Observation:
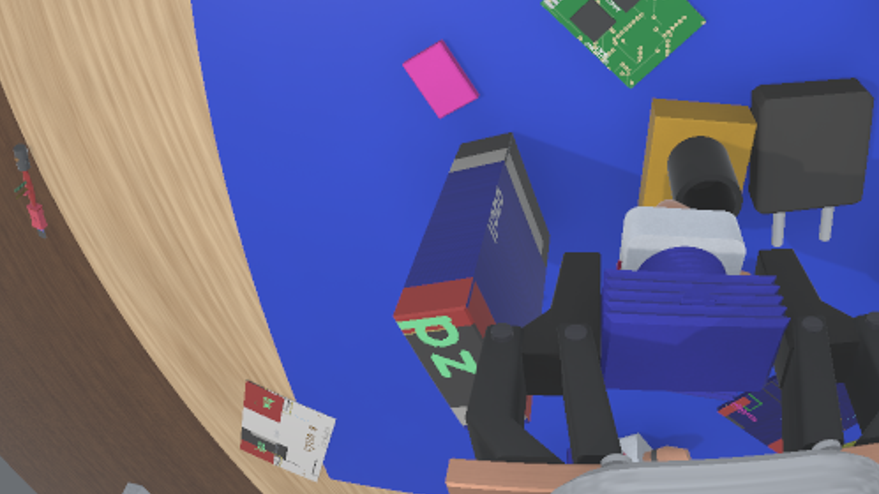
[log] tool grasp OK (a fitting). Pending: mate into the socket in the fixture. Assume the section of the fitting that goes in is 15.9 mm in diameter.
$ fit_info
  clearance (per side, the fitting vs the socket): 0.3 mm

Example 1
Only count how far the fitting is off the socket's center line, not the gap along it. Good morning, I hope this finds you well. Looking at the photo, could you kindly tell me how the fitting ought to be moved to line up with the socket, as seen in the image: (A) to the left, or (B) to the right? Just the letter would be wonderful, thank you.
B

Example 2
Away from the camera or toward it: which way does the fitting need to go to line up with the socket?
away

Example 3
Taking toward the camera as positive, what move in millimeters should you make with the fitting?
-3.2 mm
